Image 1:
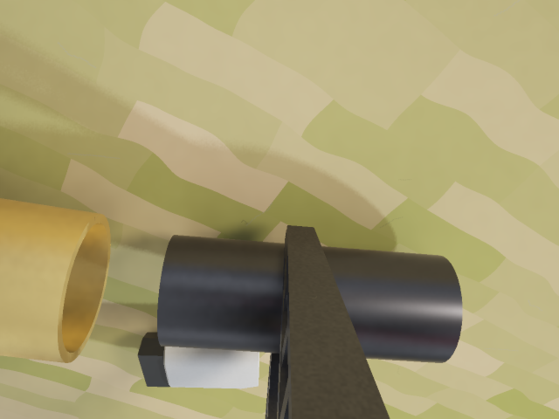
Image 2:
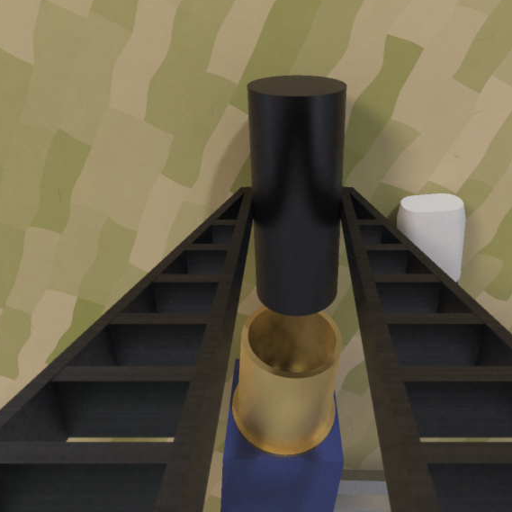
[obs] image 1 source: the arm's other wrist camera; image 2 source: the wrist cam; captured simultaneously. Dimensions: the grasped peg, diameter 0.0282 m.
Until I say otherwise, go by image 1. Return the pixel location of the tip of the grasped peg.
(169, 289)
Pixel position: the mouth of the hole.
(88, 286)
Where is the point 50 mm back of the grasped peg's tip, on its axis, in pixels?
(359, 302)
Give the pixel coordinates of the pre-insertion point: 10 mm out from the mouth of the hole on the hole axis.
(129, 291)
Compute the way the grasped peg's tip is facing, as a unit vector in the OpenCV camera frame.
[-0.99, -0.08, -0.06]
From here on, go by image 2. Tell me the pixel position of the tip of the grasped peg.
(296, 287)
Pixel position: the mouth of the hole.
(292, 335)
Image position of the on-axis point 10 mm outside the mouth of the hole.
(294, 313)
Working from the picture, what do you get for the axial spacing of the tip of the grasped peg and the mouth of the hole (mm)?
20 mm
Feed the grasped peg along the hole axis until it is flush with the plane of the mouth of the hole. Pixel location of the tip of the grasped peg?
(291, 330)
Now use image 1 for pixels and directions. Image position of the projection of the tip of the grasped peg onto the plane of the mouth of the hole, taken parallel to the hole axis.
(91, 278)
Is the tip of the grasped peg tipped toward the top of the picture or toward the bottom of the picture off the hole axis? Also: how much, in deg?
Down, 4°
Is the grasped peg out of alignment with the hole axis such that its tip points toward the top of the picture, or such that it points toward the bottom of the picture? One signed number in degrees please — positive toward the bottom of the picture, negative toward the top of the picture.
4
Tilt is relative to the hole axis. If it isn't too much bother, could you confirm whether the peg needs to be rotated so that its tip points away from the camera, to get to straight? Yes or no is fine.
No
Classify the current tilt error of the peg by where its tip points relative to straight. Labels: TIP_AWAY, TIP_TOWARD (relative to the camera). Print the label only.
TIP_AWAY
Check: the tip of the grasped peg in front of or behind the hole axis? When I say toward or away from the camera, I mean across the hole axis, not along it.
Behind
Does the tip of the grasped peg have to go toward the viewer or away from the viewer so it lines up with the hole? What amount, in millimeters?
Toward, 1 mm
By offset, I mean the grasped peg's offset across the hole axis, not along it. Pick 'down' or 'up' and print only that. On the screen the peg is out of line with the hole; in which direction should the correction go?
down
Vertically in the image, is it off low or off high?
High
